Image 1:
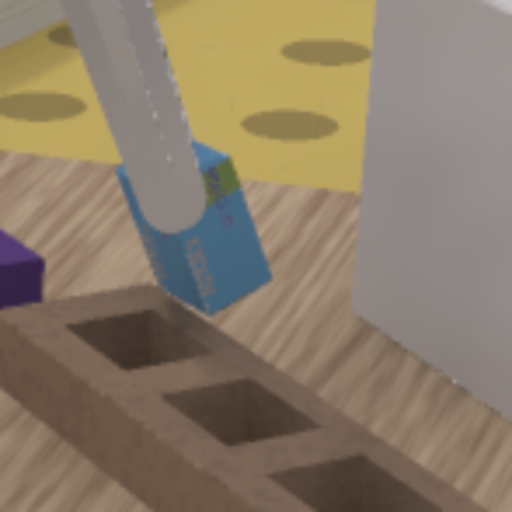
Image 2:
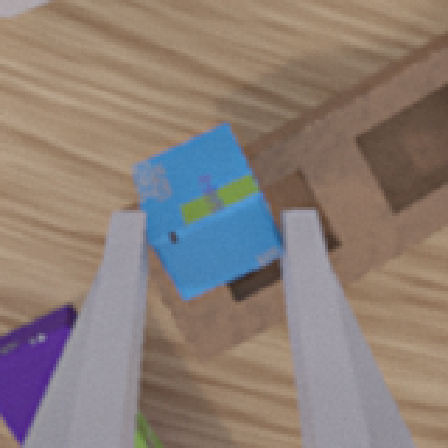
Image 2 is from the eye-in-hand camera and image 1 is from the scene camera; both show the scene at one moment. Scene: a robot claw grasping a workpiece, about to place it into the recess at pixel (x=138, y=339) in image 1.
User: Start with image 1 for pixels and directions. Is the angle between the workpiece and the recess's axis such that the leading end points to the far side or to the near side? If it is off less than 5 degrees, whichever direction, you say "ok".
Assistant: Far side
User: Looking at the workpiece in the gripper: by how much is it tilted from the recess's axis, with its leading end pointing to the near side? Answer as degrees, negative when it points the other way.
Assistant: -7
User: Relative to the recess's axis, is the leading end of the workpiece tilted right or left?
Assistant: Right
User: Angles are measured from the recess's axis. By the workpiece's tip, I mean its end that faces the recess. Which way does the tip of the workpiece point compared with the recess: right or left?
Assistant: Right
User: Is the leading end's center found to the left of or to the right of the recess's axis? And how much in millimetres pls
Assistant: 11.8 mm right
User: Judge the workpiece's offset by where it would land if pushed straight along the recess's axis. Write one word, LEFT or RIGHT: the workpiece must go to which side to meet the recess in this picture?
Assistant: LEFT
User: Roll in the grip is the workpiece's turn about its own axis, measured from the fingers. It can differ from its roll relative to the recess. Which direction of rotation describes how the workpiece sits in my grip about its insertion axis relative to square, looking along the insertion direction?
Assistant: Counterclockwise
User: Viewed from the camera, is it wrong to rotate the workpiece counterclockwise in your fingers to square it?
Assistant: Yes
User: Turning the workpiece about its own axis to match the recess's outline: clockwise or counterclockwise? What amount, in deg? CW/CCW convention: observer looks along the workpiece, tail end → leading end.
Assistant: 1 degree counterclockwise
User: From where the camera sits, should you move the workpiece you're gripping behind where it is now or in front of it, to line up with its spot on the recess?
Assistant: In front
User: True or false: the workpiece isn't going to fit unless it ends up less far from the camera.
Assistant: True
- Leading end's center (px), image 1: (216, 287)
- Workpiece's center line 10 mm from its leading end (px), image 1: (197, 233)
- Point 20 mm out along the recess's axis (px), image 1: (143, 216)
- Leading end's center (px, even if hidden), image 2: (193, 171)
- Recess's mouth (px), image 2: (268, 236)
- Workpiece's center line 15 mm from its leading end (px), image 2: (210, 220)
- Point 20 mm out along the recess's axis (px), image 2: (290, 266)
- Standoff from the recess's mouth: 3.8 mm
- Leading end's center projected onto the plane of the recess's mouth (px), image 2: (191, 167)
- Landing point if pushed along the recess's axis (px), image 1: (215, 309)
